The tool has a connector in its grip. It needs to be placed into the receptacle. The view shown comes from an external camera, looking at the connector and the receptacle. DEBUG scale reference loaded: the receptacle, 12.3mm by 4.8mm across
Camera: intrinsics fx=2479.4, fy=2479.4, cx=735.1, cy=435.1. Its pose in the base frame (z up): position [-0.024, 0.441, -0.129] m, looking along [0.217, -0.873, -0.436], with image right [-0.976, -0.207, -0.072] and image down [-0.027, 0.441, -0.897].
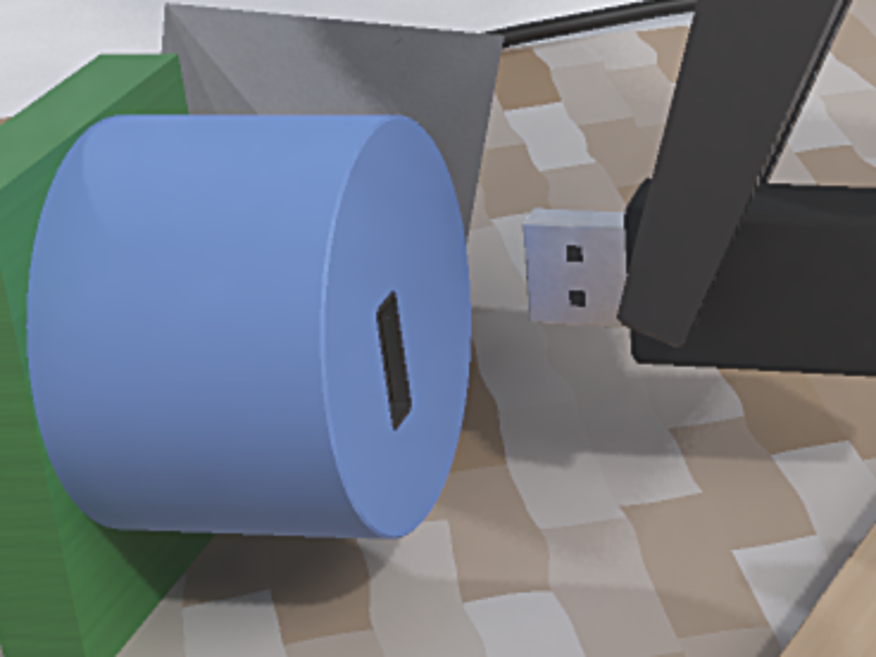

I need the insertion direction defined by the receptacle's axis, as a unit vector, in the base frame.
[1.00, 0.00, 0.00]
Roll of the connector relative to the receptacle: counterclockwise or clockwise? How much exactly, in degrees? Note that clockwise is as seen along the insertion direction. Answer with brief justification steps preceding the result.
Across its tip, its midline runs from [527, 215] to [534, 315]
Matched to the receptacle, that would run from [527, 214] to [534, 315]
So it's rolled about 1° counterclockwise
=> Counterclockwise, 1 degree
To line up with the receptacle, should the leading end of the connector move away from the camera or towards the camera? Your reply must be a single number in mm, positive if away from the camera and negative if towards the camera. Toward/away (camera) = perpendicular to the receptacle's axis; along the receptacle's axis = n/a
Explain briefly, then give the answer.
Tip at [530, 265], receptacle at [394, 360]
Gap along the axis ≈ 6.1 mm
Pushed straight in, it lands at [478, 265]
Its miss has a component of 82.7 px away from the camera
Scale that way ≈ 3.17 px/mm
Offset = 82.7 / 3.17 = 26.1 mm
=> -26.1
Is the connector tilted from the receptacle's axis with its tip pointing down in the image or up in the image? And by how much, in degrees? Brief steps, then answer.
Tip at [530, 265]
30 mm back along its center line: [799, 278]
If it were straight, that would be at [797, 269]
The difference has a component of 9.6 px down in the image
At about 9.29 px/mm, that's 9.6 / 9.29 = 1.0 mm
Its back end leans asin(1.0 / 30) = 2° that way, so its tip points up in the image
=> Up, 2 degrees
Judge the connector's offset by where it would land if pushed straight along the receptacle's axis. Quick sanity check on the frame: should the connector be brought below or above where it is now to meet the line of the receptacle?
Below
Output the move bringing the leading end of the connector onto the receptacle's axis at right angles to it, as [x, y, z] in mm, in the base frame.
[0.0, 28.0, 1.1]
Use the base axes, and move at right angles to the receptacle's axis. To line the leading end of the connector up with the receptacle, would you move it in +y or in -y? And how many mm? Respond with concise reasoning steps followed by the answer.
Move down in the image ≈ 10.2 mm, along [0.00, 0.40, -0.92]
Move away from the camera ≈ -26.1 mm, along [0.00, -0.92, -0.40]
y: 10.2 × 0.4 + -26.1 × -0.92 = 28.1 mm
=> +y, 28.1 mm
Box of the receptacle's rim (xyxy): [377, 295, 409, 425]
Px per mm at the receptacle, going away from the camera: 3.5
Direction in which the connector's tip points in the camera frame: [-0.98, -0.06, 0.18]
